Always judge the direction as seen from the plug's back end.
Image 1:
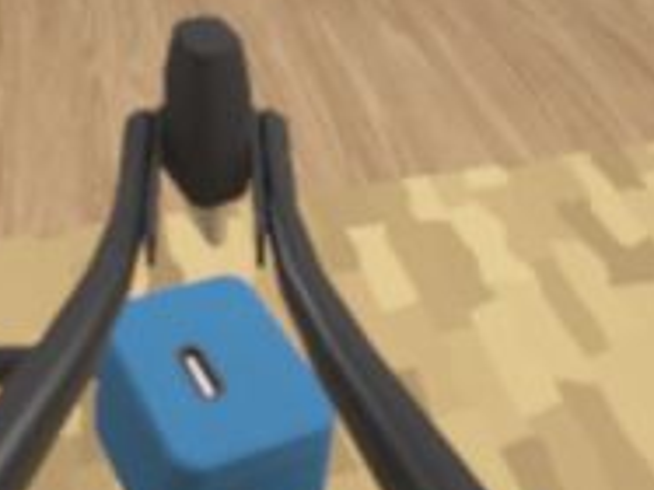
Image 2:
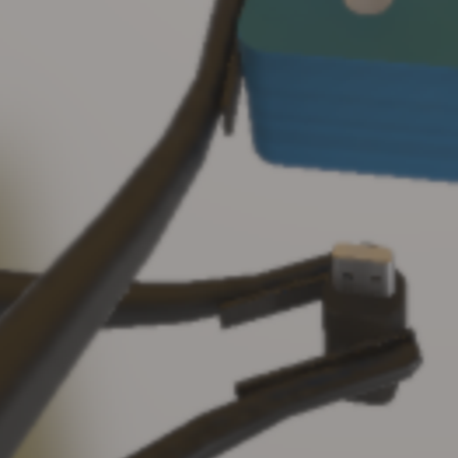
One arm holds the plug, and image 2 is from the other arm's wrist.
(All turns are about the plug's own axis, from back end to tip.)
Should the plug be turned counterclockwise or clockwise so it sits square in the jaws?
clockwise
